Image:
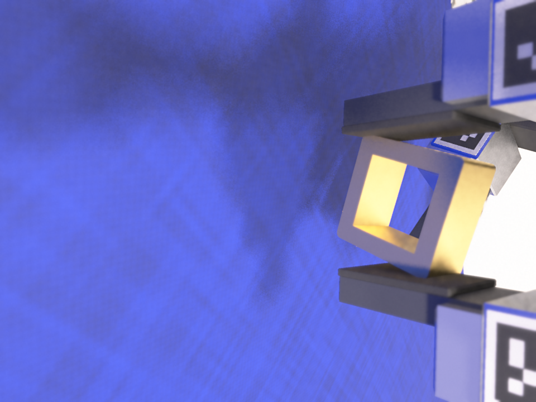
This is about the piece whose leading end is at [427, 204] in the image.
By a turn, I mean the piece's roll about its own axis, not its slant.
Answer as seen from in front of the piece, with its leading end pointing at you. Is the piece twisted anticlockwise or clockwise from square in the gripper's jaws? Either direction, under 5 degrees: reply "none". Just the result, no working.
anticlockwise
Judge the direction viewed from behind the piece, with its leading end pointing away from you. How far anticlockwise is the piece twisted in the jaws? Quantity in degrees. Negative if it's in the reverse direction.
-16
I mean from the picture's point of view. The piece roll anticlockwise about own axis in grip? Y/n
no
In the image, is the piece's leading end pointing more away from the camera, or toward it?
away
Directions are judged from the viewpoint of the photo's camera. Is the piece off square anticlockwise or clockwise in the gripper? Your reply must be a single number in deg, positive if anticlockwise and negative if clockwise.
-16
